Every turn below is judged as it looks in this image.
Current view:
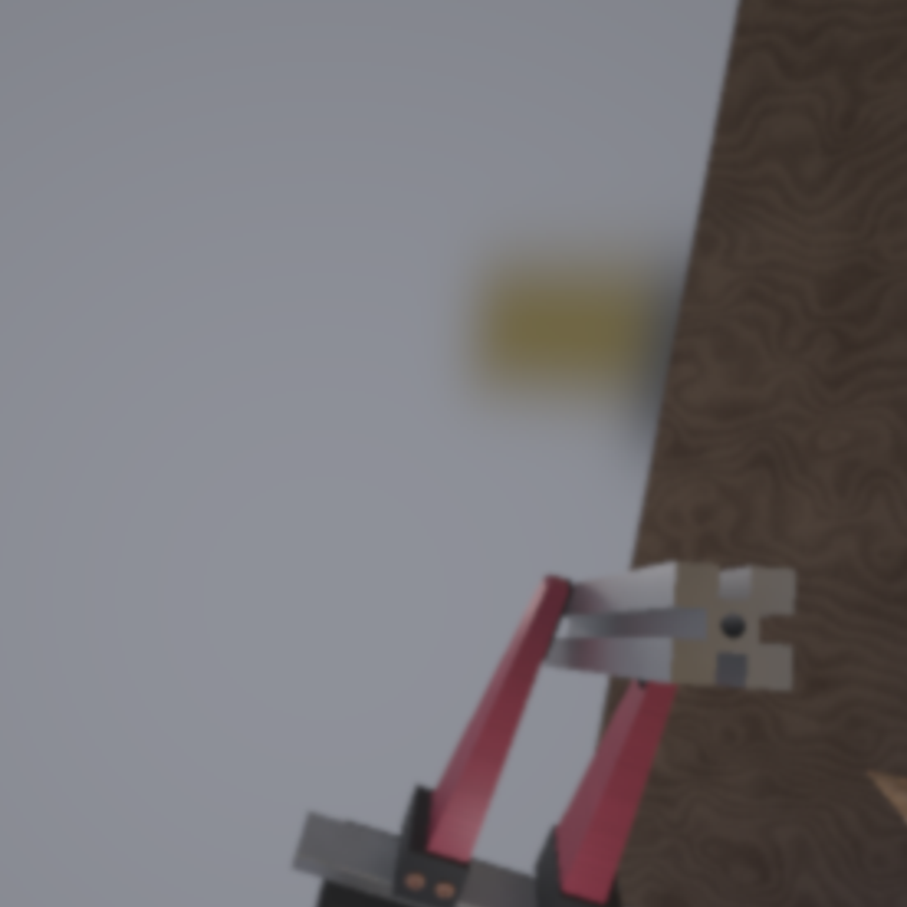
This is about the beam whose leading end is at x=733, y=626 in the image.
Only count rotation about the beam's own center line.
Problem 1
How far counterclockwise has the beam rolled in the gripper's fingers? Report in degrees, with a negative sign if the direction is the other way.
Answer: +12.5
